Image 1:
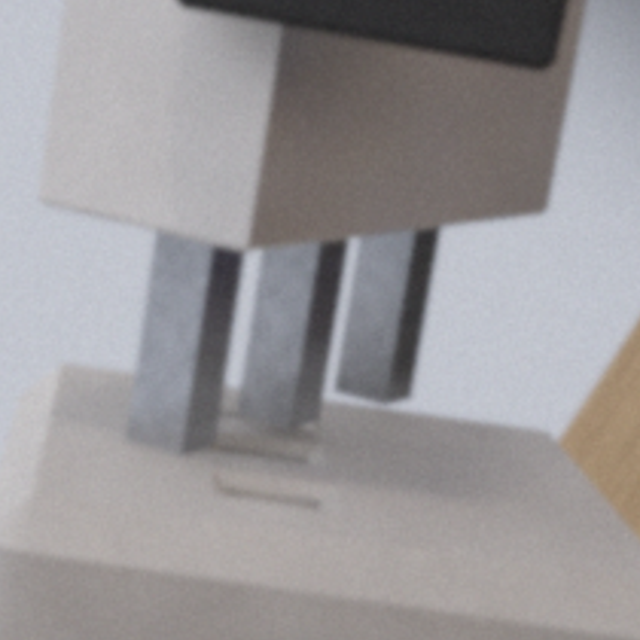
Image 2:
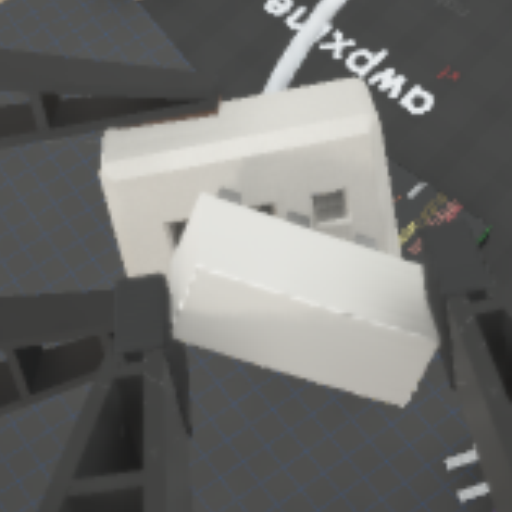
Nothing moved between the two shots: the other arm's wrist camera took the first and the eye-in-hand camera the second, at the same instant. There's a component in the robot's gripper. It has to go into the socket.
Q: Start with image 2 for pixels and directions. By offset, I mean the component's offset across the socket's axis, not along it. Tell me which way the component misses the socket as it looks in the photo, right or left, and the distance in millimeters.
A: Right, 5.9 millimeters

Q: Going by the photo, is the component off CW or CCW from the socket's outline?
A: It's off 32° CW.

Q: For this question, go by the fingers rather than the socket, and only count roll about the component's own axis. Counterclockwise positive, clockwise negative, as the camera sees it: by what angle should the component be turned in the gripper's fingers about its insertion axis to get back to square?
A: 31°

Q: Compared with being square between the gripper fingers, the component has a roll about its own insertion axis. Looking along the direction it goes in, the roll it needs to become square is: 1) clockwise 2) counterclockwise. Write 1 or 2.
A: 2

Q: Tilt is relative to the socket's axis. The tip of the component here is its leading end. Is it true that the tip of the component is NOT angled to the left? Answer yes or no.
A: yes

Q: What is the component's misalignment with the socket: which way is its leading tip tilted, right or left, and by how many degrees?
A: Right, 3 degrees

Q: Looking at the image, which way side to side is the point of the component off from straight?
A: Right
